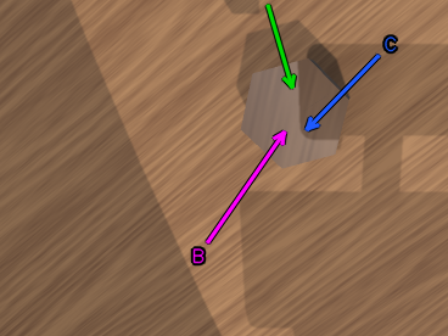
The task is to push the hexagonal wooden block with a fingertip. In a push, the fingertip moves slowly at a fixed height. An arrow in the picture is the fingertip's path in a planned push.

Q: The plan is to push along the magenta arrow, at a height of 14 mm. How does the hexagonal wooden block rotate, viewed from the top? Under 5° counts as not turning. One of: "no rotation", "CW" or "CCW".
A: no rotation
